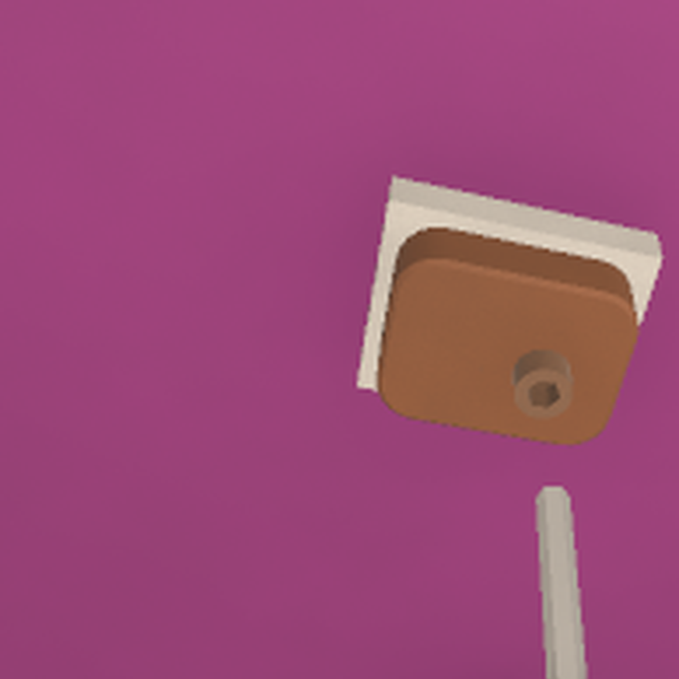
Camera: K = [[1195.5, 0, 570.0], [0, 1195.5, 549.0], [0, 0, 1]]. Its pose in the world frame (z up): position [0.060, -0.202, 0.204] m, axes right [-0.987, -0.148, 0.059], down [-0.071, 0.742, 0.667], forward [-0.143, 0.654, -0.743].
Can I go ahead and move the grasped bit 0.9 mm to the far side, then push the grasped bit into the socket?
Not yet. Twist the grasped bit 15° clockwise, as seen from its tail end. Then make that move, and push it straight in.
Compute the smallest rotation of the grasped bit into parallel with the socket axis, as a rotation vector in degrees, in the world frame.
[0, 0, 0]
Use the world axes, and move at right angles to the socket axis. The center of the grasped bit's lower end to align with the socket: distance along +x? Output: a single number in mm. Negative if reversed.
0.1
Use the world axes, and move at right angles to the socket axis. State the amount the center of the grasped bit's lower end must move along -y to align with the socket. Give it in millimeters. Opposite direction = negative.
-0.9
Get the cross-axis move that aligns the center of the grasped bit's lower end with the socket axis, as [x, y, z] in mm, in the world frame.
[0.1, 0.9, 0.0]
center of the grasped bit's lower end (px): (552, 496)
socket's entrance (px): (543, 394)
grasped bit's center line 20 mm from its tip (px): (559, 578)
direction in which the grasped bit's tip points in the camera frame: [-0.06, -0.67, 0.74]
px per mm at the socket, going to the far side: 4.5
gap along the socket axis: 31.1 mm
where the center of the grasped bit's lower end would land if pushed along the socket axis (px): (544, 390)
